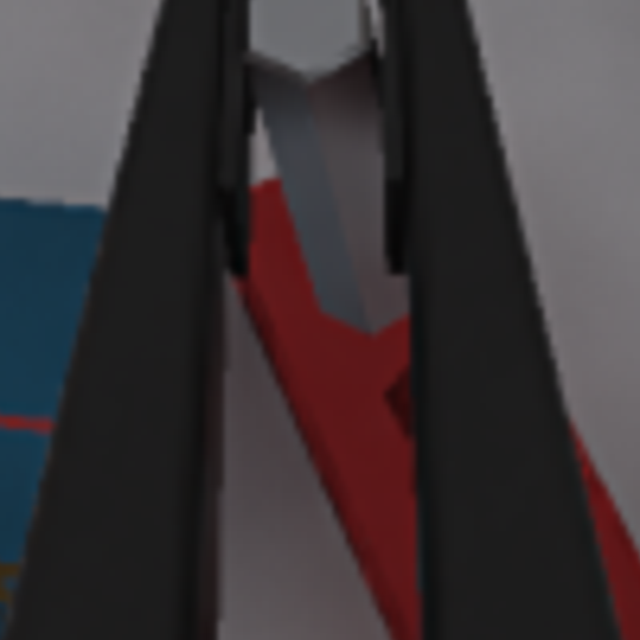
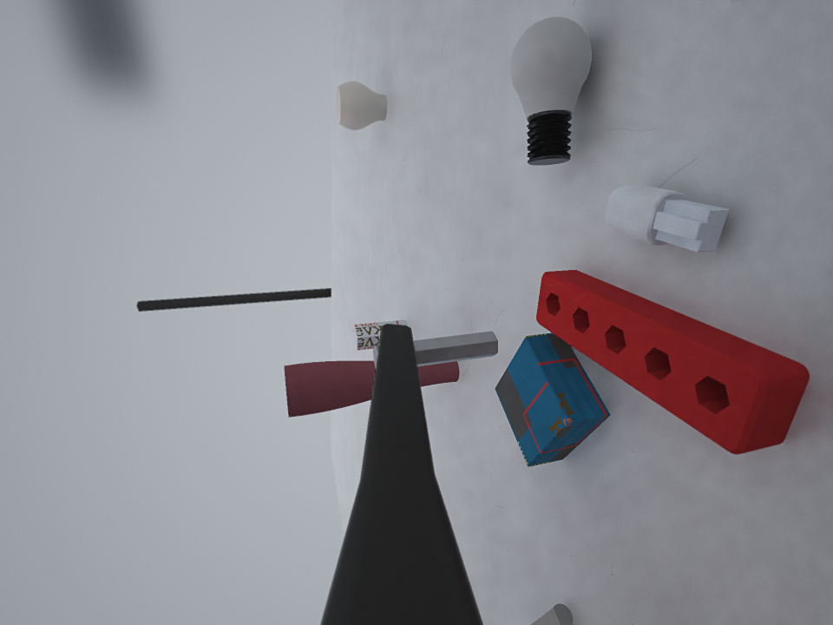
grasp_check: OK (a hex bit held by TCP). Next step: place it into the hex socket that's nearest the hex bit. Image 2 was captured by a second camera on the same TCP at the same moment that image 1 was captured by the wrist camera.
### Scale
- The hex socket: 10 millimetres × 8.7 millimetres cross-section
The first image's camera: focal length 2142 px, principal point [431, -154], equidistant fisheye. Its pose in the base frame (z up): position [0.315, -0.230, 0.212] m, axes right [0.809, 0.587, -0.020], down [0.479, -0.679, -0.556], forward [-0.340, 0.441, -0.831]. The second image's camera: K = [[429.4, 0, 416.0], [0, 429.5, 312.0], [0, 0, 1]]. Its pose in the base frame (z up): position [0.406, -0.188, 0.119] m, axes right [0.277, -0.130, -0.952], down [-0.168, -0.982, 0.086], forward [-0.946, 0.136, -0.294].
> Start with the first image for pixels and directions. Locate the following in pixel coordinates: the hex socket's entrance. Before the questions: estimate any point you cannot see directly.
[435, 399]
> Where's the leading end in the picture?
[371, 285]
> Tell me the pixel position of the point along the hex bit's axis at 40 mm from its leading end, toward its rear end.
[307, 32]
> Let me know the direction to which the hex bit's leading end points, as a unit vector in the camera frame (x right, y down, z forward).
[0.08, 0.58, 0.81]
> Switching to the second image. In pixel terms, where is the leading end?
[493, 343]
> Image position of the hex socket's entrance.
[580, 320]
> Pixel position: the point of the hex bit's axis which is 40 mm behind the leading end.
[380, 358]
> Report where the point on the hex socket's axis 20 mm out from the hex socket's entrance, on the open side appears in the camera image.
[533, 325]
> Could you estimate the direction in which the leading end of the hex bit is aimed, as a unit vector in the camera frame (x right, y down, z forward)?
[0.97, -0.10, 0.23]
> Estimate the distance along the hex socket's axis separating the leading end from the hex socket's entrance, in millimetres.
35.4 mm
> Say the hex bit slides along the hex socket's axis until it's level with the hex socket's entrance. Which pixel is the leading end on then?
[579, 333]
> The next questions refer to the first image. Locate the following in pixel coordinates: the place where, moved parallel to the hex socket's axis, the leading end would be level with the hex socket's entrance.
[387, 423]
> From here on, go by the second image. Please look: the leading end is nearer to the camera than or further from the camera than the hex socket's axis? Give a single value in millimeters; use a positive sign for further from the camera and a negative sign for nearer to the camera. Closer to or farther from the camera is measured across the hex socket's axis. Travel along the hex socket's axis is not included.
2.0
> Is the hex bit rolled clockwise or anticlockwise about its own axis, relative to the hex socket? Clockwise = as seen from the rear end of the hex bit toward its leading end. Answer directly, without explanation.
Clockwise
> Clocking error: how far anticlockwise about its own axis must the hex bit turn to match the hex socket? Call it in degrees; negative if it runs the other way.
22
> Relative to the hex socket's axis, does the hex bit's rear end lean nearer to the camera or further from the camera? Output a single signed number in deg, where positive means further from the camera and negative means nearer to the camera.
4
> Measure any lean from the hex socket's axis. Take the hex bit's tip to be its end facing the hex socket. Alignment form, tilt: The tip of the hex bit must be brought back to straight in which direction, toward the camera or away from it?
The tip must be brought back 4° away from the camera.
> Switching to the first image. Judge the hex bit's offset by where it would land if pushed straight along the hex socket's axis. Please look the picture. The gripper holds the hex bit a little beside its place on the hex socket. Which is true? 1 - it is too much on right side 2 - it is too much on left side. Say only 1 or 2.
2
